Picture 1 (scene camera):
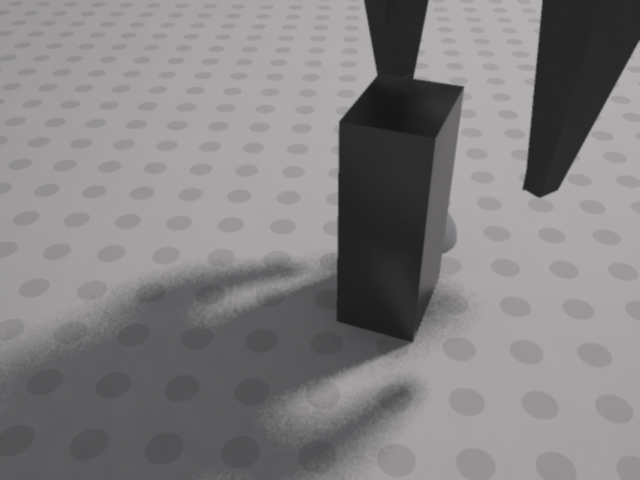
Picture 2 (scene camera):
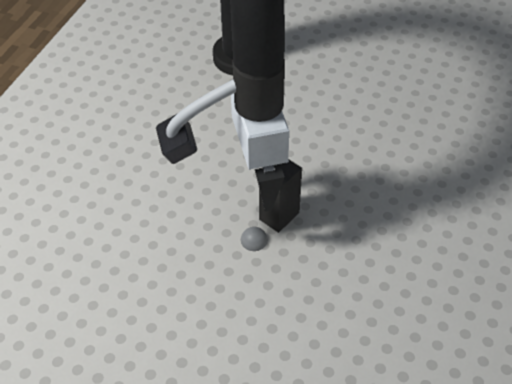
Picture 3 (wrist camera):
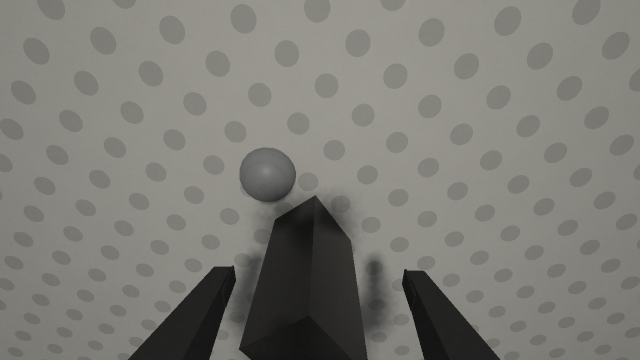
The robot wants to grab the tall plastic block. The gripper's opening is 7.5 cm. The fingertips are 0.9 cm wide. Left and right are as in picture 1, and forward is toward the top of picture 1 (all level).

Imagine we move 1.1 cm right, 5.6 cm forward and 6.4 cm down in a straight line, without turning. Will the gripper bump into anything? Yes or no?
No
